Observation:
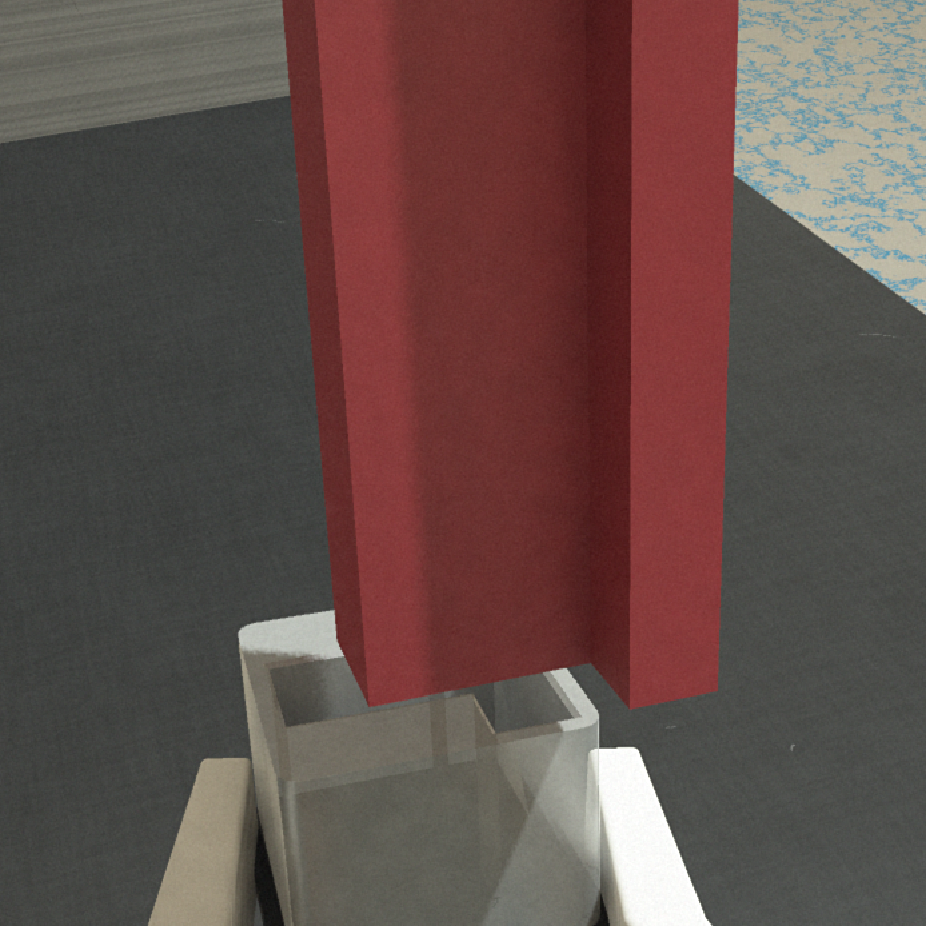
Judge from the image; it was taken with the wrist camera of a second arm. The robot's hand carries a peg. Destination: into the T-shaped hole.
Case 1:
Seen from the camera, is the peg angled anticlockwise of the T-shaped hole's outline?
Yes

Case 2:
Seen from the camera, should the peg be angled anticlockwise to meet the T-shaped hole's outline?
No

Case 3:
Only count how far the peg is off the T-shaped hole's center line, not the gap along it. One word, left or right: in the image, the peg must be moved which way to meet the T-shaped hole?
left

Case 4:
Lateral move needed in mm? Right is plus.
-7.7 mm

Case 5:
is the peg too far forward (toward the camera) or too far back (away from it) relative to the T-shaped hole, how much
too far forward, 16.0 mm

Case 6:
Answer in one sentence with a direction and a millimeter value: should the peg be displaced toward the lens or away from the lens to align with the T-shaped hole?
It should be displaced 16.0 mm away from the lens.
